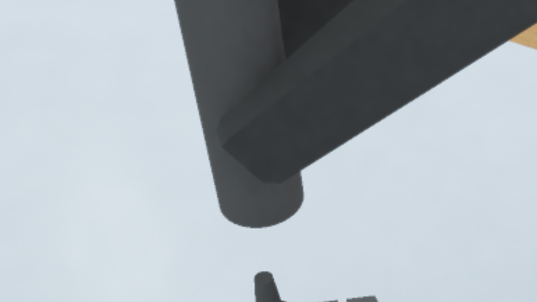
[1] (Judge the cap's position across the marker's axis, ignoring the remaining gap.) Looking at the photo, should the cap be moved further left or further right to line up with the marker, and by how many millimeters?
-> Further left, 1.8 mm

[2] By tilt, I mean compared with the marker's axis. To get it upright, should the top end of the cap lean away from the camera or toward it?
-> away

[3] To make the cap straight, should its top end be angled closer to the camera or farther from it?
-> It should be angled farther from the camera.
